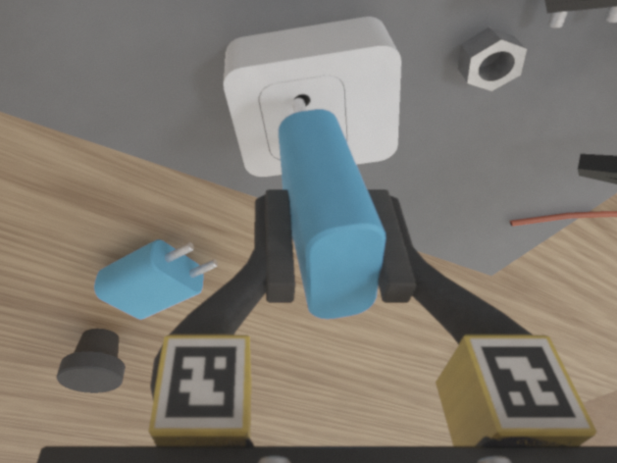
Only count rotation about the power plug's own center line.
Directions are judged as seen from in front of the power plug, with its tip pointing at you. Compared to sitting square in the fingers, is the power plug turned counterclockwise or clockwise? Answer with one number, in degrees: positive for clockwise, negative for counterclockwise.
5
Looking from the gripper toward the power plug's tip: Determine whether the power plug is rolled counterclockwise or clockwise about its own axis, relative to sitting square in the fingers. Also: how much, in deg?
5° counterclockwise
